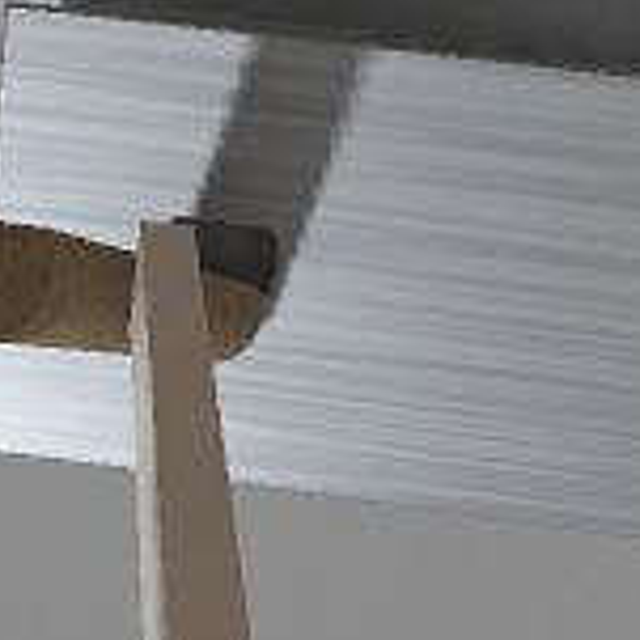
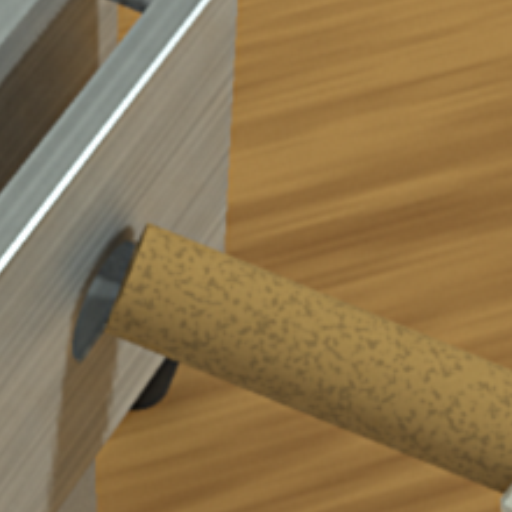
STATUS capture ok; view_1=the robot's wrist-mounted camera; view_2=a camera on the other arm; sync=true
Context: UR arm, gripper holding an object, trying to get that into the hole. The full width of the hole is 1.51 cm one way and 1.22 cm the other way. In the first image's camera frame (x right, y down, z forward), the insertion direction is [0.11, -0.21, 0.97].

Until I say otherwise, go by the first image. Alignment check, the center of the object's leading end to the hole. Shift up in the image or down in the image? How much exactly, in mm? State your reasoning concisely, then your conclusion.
Tip at (211, 310), hole at (219, 259)
Gap along the axis ≈ 2.4 mm
Pushed straight in, it lands at (212, 305)
Its miss has a component of 46.7 px down in the image
Scale that way ≈ 7.59 px/mm
Offset = 46.7 / 7.59 = 6.2 mm
Answer: Up, 6.2 mm
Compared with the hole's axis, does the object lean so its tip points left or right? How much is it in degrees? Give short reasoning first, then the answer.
Tip at (211, 310)
50 mm back along its center line: (74, 282)
If it were straight, that would be at (172, 435)
The difference has a component of 101.3 px left
At about 10.03 px/mm, that's 101.3 / 10.03 = 10.1 mm
Its rear end leans asin(10.1 / 50) = 12° that way, so its tip points right
Answer: Right, 12°
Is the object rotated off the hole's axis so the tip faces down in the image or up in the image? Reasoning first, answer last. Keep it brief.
Tip at (211, 310)
50 mm back along its center line: (74, 282)
If it were straight, that would be at (172, 435)
The difference has a component of 141.5 px up in the image
At about 9.74 px/mm, that's 141.5 / 9.74 = 14.5 mm
Its rear end leans asin(14.5 / 50) = 17° that way, so its tip points down in the image
Answer: Down
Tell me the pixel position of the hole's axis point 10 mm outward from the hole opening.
(213, 277)
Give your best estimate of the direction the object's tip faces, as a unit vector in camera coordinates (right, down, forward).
[0.30, 0.09, 0.95]
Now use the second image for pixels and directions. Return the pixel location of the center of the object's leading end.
(125, 276)
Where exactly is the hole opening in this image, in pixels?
(107, 301)
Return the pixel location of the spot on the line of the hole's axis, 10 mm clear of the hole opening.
(182, 336)
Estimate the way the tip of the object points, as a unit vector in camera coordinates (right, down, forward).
[-0.93, -0.38, 0.00]
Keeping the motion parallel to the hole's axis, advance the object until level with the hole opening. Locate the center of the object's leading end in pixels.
(107, 268)
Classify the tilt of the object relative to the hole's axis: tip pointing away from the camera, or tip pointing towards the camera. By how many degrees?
Towards, 21°
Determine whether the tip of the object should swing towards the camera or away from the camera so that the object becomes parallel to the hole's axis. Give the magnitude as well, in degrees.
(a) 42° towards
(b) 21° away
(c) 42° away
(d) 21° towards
b
